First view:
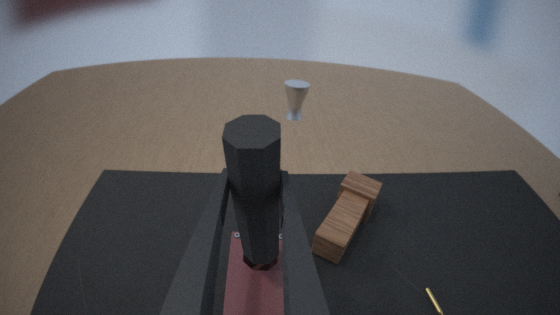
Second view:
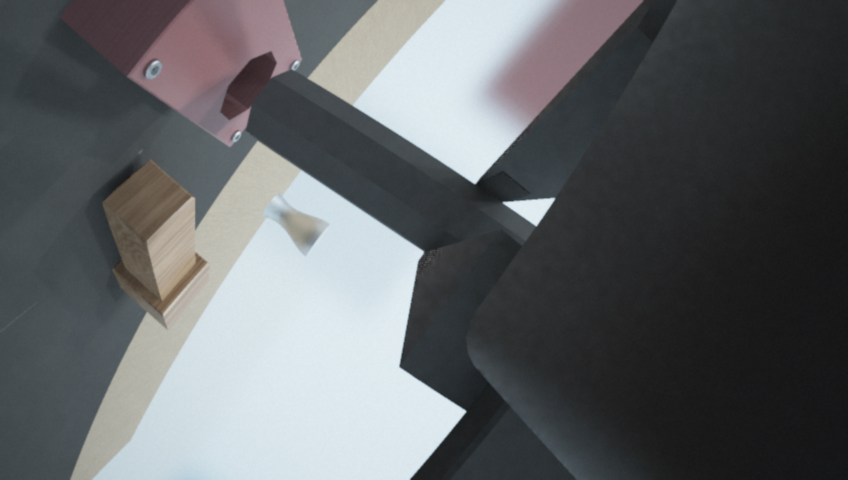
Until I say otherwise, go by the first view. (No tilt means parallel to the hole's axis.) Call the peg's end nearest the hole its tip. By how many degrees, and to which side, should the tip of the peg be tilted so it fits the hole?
3° to the left
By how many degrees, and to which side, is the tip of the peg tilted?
3° to the right
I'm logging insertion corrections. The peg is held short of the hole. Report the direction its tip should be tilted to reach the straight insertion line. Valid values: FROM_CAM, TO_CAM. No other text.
TO_CAM
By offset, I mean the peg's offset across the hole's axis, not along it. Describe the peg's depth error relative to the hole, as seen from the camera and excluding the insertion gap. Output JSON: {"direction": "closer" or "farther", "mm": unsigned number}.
{"direction": "closer", "mm": 2.0}
